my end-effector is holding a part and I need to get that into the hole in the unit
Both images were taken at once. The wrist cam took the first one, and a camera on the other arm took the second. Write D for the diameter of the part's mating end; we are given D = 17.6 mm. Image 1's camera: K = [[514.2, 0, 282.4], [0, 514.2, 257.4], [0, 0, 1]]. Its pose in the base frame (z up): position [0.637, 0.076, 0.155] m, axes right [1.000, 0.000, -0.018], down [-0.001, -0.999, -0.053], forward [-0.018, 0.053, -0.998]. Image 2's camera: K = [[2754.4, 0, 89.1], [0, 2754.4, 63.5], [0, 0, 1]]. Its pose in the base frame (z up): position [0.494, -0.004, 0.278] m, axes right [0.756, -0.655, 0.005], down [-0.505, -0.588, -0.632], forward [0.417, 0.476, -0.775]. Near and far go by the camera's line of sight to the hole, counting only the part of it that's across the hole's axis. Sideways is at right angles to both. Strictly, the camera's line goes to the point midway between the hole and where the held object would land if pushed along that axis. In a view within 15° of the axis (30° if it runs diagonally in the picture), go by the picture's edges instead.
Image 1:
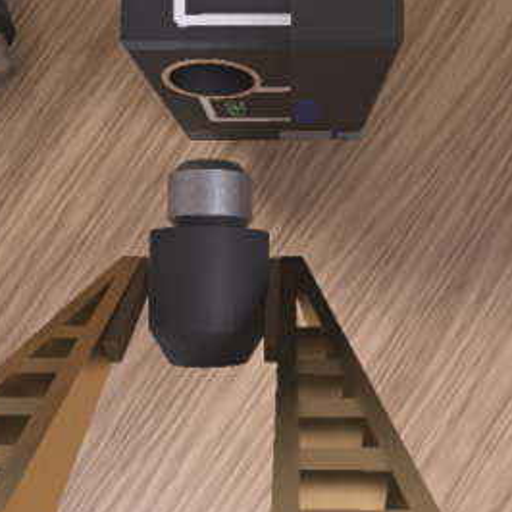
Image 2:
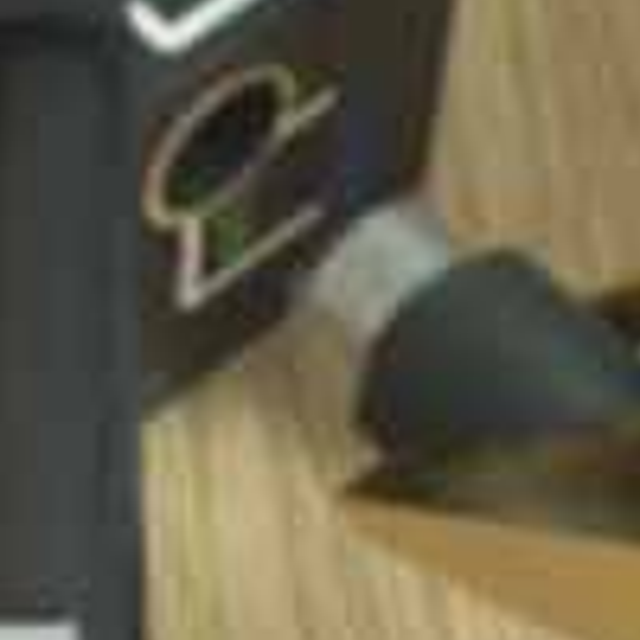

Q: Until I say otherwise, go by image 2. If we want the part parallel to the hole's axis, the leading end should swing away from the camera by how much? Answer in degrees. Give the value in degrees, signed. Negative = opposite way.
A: 0
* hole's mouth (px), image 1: (212, 80)
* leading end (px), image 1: (210, 165)
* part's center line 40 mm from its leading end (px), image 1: (209, 359)
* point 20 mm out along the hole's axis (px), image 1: (211, 175)
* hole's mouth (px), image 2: (221, 147)
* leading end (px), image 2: (341, 255)
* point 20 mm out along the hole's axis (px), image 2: (355, 266)
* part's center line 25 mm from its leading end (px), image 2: (521, 415)
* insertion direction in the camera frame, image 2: [-0.65, -0.59, 0.48]
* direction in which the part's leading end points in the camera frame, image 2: [-0.65, -0.59, 0.48]
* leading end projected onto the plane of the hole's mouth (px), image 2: (220, 147)
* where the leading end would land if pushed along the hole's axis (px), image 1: (211, 80)

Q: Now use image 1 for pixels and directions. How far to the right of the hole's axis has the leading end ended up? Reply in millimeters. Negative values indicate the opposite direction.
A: 0
